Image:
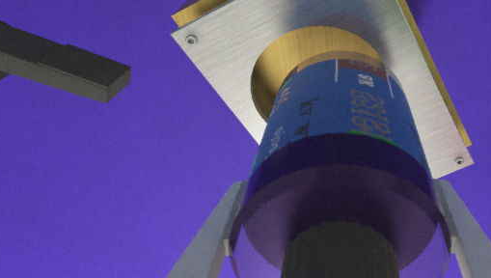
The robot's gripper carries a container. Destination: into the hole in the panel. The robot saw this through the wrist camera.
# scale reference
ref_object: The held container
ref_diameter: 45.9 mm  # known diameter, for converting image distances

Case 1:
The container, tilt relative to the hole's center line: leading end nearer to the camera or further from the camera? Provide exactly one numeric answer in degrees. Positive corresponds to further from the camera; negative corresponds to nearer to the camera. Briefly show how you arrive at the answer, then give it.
If it were straight, the container would be seen about 35° from end-on
It's seen about 30° from end-on
Its rear end leans 35 - 30 = 5° nearer to the camera, so its leading end points further from the camera
=> +5
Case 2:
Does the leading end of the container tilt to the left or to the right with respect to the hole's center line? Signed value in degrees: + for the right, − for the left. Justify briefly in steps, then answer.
Leading end at (341, 108)
50 mm back along its center line: (340, 220)
If it were straight, that would be at (350, 232)
The difference has a component of 9.7 px to the left
At about 4.31 px/mm, that's 9.7 / 4.31 = 2.3 mm
Its rear end leans asin(2.3 / 50) = 3° that way, so its leading end points to the right
=> +3
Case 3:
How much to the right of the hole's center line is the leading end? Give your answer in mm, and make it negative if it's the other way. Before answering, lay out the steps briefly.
Leading end at (341, 108), hole at (320, 89)
Gap along the axis ≈ 12.5 mm
Pushed straight in, it lands at (340, 89)
Its miss has a component of 20.0 px to the right
Scale that way ≈ 2.62 px/mm
Offset = 20.0 / 2.62 = 7.6 mm
=> +7.6
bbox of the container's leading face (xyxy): [282, 54, 400, 157]
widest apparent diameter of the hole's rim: 138 px
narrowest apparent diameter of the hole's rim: 117 px
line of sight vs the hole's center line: 32°
